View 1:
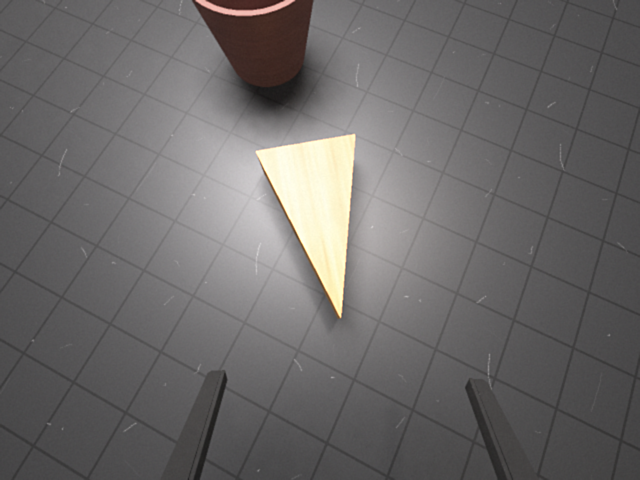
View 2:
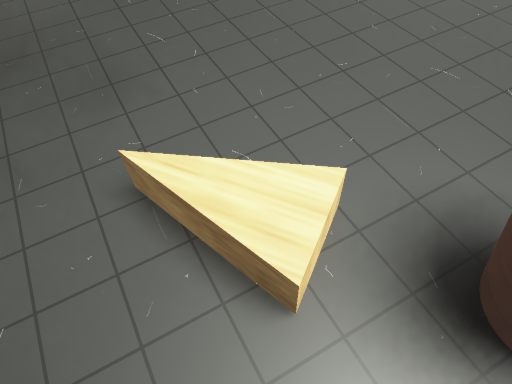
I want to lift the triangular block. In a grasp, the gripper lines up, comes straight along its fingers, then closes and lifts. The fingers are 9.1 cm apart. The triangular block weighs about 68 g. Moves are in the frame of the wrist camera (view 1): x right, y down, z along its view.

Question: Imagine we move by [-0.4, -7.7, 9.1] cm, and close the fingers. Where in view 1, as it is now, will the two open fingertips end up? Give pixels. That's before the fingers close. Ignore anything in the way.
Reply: [260, 201] and [398, 205]

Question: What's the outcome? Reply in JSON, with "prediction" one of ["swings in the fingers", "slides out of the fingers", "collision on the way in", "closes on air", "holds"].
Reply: {"prediction": "holds"}

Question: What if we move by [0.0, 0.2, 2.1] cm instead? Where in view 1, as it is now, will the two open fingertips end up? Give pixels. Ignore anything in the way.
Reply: [240, 359] and [445, 365]

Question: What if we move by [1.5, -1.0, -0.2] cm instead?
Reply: [265, 351] and [510, 359]

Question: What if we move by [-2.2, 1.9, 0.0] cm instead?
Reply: [168, 425] and [407, 434]

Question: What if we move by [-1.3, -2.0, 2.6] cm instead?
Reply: [214, 308] and [413, 314]
